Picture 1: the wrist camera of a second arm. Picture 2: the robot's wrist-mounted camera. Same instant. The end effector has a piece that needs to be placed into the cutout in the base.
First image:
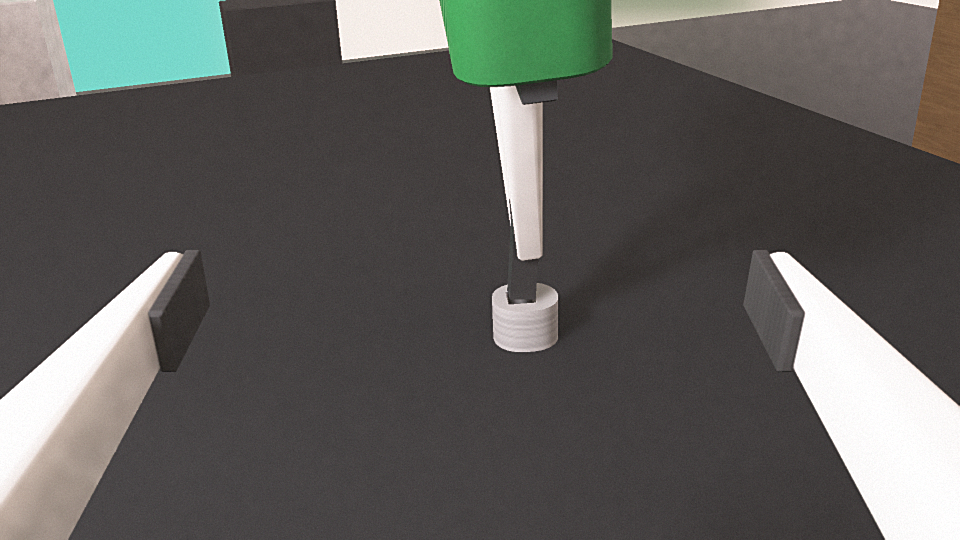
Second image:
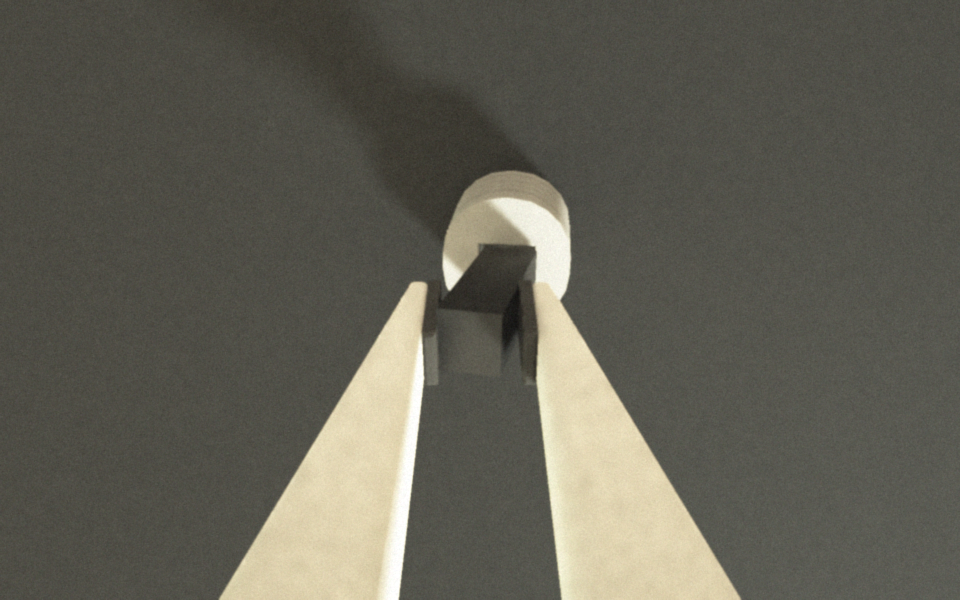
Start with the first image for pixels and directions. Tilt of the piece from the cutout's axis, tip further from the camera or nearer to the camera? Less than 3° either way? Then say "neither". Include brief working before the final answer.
Tip at (521, 295)
10 mm back along its center line: (522, 267)
If it were straight, that would be at (520, 268)
The difference has a component of 1.8 px further from the camera
At about 1.3 px/mm, that's 1.8 / 1.3 = 1.4 mm
Its back end leans asin(1.4 / 10) = 8° that way, so its tip points nearer to the camera
Answer: nearer
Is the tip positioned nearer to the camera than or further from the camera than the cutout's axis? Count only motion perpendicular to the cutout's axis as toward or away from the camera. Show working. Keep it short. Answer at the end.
The first image: tip at (521, 295), cutout at (520, 296)
The second image: tip at (509, 273), cutout at (505, 271)
Let g be the gap along the axis, d the offset away from the first image's camera, and s the offset to the right in the first image
s ≈ 0.1 mm
In the first image it looks 0.6 mm out along the axis: 0.88 g + 0.47 d = 0.6
In the second image it looks 0.7 mm across the axis (right is positive): -1.0 d - 0.01 s = 0.7
Solving: g = 1.1 mm, d = -0.7 mm
Answer: nearer
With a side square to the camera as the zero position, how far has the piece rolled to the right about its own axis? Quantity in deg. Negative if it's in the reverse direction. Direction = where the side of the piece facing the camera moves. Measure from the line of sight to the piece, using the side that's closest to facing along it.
9
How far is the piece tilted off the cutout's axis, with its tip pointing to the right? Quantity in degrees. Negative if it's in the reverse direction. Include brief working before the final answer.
Tip at (521, 295)
10 mm back along its center line: (522, 267)
If it were straight, that would be at (520, 268)
The difference has a component of 2.3 px to the right
At about 2.95 px/mm, that's 2.3 / 2.95 = 0.8 mm
Its back end leans asin(0.8 / 10) = 5° that way, so its tip points to the left
Answer: -5
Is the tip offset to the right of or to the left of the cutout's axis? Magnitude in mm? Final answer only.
right, 0.1 mm
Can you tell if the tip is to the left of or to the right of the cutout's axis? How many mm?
right, 0.1 mm
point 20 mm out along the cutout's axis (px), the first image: (519, 244)
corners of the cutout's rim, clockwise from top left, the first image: (505, 291), (532, 289), (536, 302), (508, 304)
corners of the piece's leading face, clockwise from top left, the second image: (484, 246), (537, 250), (534, 301), (483, 296)
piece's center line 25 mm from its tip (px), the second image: (476, 329)
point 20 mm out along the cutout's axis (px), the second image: (496, 326)
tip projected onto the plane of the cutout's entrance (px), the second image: (510, 271)
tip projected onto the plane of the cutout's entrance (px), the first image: (521, 297)
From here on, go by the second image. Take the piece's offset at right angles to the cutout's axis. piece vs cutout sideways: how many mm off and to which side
0.7 mm, right
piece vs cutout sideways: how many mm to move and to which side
0.7 mm, left
